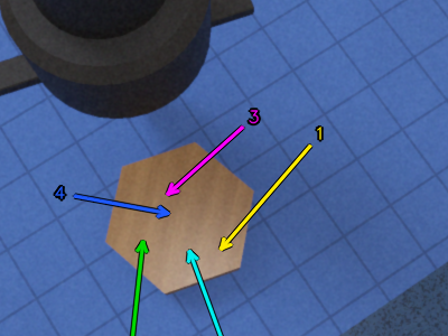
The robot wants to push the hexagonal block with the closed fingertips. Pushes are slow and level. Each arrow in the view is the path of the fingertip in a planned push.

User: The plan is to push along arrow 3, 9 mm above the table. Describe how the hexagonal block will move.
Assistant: It slides, and turns counterclockwise by about 25° (seen from above).
